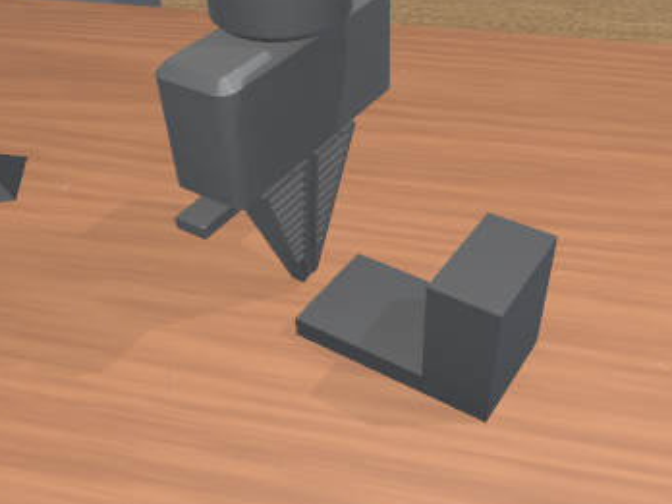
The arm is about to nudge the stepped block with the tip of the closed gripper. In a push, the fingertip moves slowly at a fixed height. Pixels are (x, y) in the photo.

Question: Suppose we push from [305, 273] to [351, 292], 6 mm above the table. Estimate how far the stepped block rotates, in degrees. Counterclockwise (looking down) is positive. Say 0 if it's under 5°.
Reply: 0
